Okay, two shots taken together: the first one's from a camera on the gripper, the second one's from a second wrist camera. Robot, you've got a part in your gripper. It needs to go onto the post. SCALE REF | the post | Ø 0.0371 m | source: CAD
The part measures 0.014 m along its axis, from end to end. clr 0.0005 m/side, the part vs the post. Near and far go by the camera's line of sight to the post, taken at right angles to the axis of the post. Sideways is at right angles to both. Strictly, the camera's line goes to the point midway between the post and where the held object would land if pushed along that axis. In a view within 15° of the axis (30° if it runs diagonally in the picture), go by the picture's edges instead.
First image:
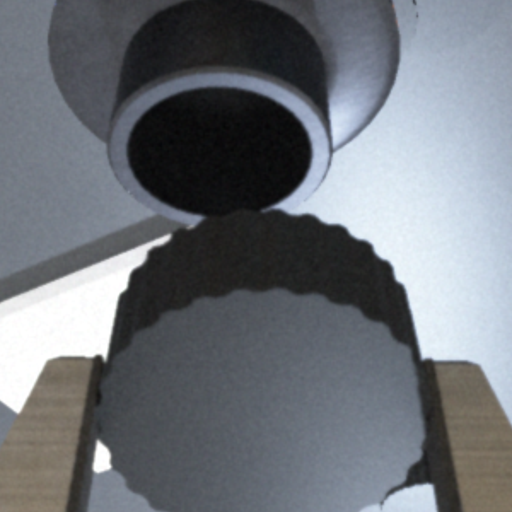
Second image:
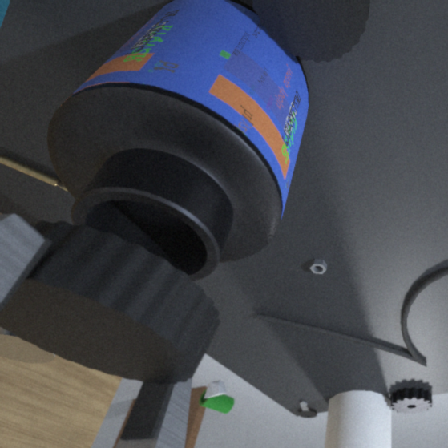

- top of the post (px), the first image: [219, 155]
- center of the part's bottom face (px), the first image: [262, 330]
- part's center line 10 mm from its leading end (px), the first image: [263, 394]
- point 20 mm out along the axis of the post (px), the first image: [214, 266]
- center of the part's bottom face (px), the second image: [127, 290]
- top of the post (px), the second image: [149, 242]
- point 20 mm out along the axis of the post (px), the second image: [120, 297]
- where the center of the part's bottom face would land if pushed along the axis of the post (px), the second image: [163, 221]
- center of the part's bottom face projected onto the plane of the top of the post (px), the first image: [262, 191]

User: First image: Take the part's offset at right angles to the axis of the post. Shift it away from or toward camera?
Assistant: Toward

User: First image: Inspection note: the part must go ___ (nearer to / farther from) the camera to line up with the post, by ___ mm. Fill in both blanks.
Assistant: Nearer to, 8.4 mm

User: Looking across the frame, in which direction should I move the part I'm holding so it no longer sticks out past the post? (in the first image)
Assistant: To the left.

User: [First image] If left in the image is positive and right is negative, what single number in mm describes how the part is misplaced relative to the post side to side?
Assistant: -7.1 mm

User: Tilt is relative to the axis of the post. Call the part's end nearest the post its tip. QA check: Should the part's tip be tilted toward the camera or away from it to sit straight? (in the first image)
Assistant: The tip should be tilted 11° toward the camera.

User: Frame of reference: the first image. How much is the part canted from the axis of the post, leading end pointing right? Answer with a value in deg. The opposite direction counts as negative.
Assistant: 0

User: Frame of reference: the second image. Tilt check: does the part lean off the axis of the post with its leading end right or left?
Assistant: right

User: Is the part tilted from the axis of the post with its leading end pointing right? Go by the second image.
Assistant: yes
